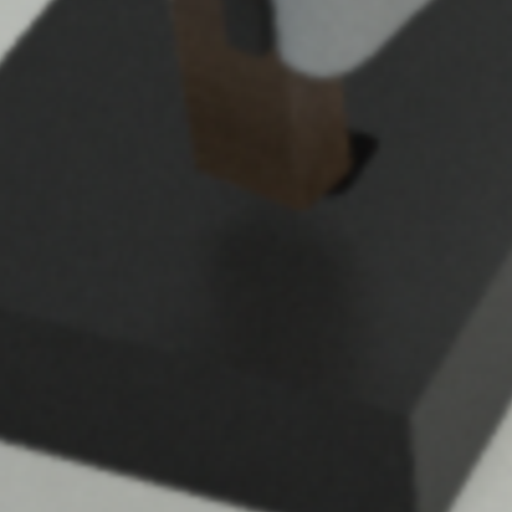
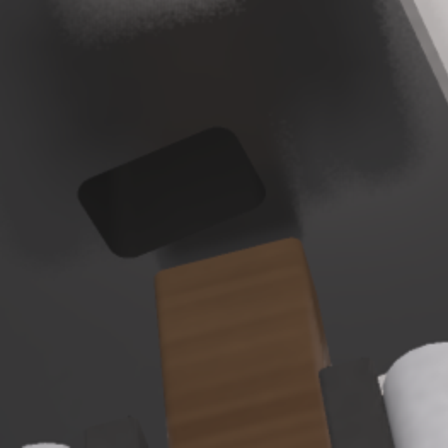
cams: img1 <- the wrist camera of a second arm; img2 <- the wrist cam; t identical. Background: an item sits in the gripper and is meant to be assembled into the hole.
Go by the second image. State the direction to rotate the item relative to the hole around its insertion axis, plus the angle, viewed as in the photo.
counterclockwise, 10°
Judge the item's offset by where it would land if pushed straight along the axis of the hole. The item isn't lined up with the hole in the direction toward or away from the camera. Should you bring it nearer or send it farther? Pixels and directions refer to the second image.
Nearer
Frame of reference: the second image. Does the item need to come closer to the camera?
Yes.
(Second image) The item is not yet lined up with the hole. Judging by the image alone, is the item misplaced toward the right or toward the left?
Toward the right
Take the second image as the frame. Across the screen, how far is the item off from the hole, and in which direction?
2.7 mm to the right
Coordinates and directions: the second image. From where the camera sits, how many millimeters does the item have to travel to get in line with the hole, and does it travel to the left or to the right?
2.7 mm, to the left
